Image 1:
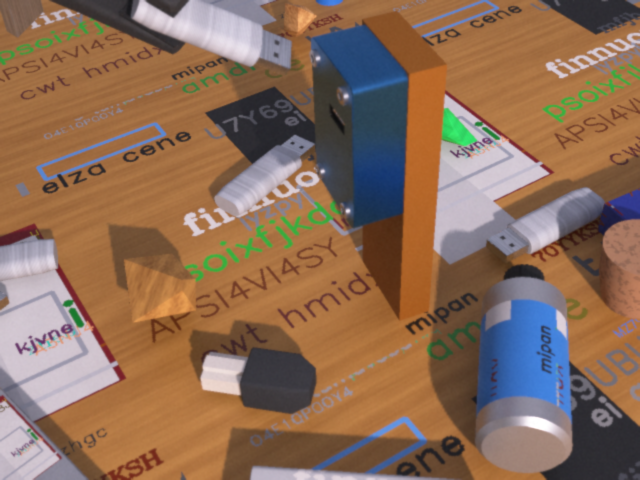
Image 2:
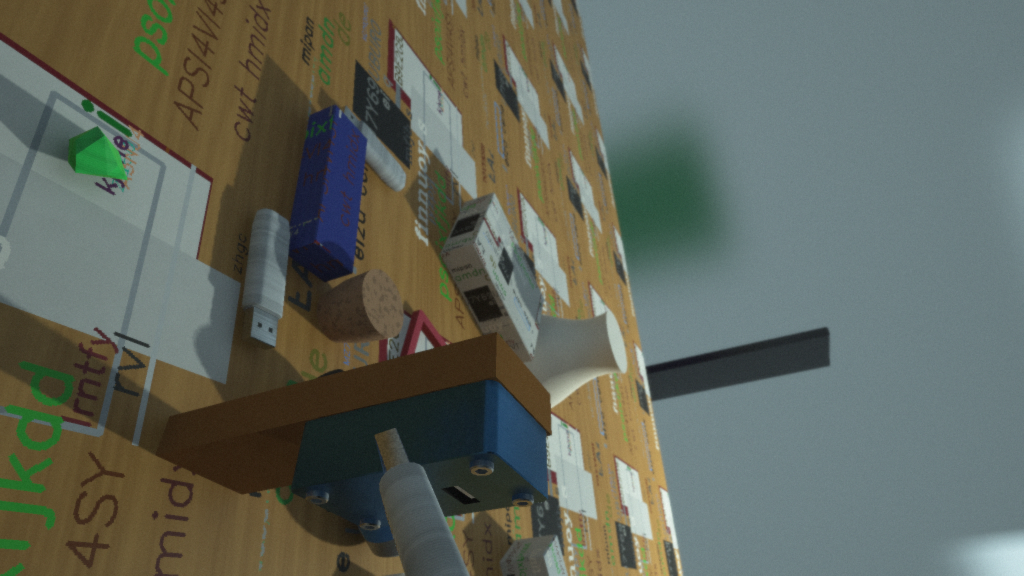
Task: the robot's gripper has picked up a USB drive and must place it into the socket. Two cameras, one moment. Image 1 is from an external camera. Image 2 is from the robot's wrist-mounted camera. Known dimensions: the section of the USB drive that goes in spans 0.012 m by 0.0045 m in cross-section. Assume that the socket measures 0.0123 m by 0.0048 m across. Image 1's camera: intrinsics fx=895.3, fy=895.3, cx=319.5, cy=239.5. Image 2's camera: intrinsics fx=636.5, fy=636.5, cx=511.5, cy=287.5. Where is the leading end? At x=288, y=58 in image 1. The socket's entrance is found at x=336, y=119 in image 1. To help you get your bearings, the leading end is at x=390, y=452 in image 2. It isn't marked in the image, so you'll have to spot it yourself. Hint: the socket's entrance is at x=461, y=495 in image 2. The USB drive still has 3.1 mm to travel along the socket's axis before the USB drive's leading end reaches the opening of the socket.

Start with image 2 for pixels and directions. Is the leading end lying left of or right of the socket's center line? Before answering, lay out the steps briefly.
Leading end at x=390, y=452, socket at x=461, y=495
Gap along the axis ≈ 3.1 mm
Pushed straight in, it lands at x=392, y=438
Its miss has a component of 73.2 px left
Scale that way ≈ 4.43 px/mm
Offset = 73.2 / 4.43 = 16.5 mm
So: left
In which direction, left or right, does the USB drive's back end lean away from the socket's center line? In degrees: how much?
right, 20°
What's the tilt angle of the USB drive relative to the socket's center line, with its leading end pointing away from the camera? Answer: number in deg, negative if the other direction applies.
27
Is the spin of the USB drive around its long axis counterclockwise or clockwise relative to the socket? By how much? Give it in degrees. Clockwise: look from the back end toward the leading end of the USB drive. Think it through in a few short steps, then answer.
Across its leading end, its midline runs from x=379, y=456 to x=400, y=448
Matched to the socket, that would run from x=381, y=459 to x=399, y=445
So it's rolled about 25° clockwise
So: clockwise, 25°
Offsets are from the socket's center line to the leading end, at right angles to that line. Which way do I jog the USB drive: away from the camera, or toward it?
away
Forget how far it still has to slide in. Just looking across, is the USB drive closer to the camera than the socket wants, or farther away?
closer
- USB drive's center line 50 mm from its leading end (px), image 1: x=147, y=2
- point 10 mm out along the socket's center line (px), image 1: x=306, y=127
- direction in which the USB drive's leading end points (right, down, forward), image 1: [0.86, 0.26, 0.44]
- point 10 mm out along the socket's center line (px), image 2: x=458, y=537
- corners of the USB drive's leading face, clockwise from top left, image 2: x=373, y=434, x=395, y=426, x=405, y=470, x=384, y=477
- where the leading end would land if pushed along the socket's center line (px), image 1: x=296, y=56
